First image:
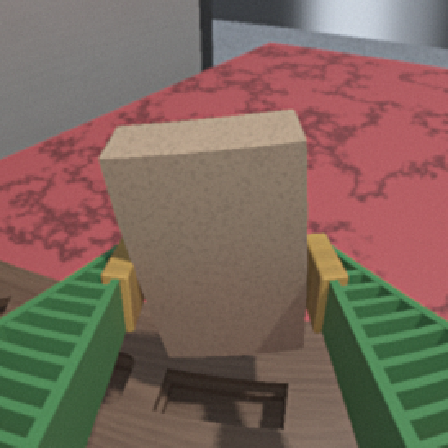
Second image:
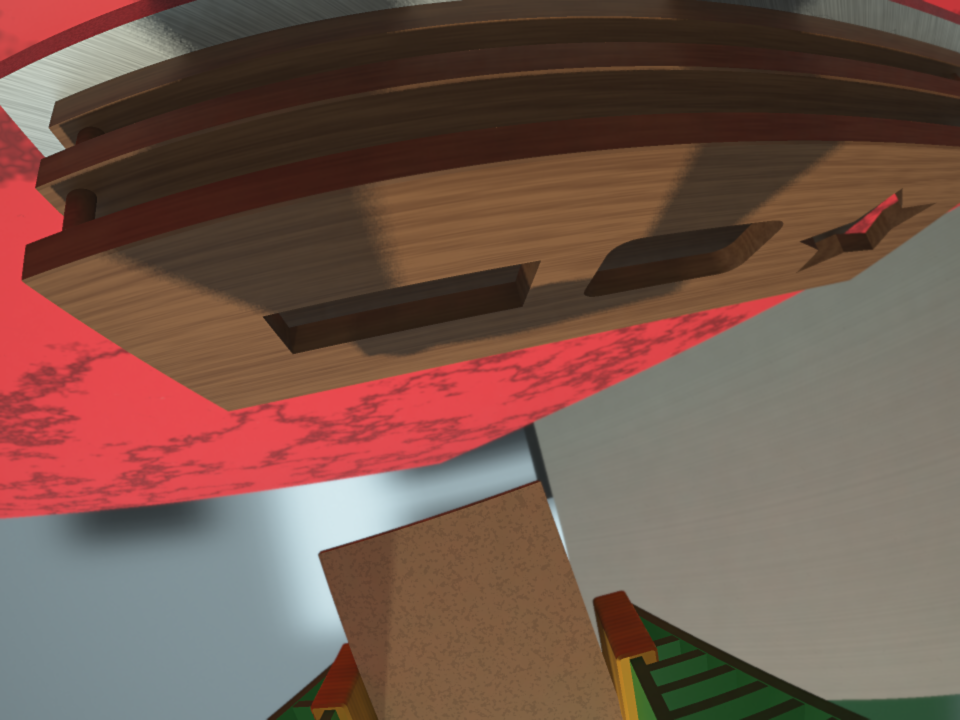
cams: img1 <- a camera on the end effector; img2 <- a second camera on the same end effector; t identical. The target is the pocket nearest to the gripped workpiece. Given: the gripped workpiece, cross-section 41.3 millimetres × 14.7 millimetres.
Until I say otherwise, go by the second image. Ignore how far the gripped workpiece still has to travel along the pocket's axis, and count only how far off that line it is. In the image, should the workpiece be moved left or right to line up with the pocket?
Right
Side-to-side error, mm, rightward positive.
-4 mm
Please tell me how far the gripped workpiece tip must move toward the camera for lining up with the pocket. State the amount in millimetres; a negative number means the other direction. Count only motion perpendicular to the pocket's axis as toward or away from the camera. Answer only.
9
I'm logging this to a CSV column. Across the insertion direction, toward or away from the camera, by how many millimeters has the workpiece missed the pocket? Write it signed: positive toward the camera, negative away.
-9
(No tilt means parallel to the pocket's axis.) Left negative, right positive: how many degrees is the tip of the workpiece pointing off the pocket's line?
-6°
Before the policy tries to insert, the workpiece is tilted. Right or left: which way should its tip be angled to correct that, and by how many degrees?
Right, 6 degrees
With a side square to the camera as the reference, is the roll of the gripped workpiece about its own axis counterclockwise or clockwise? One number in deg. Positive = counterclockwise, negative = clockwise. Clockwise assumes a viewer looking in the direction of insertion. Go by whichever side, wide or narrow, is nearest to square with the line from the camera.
10
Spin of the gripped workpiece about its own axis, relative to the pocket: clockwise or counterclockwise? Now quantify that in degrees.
counterclockwise, 9 degrees
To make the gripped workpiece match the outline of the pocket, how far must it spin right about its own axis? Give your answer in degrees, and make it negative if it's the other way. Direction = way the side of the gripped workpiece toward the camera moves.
9
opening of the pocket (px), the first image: [222, 399]
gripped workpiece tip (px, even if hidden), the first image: [235, 337]
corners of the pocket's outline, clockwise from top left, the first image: [167, 367], [288, 382], [284, 429], [152, 411]
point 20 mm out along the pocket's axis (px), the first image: [221, 379]
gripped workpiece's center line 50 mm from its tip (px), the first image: [216, 229]
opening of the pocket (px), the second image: [405, 310]
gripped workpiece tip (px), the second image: [431, 516]
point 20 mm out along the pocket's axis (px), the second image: [428, 415]
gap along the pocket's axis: 37 mm
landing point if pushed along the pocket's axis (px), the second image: [390, 329]
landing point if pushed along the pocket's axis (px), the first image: [234, 382]
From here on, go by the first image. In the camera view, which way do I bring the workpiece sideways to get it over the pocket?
To the left
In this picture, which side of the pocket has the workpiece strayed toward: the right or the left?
It has strayed toward the right.
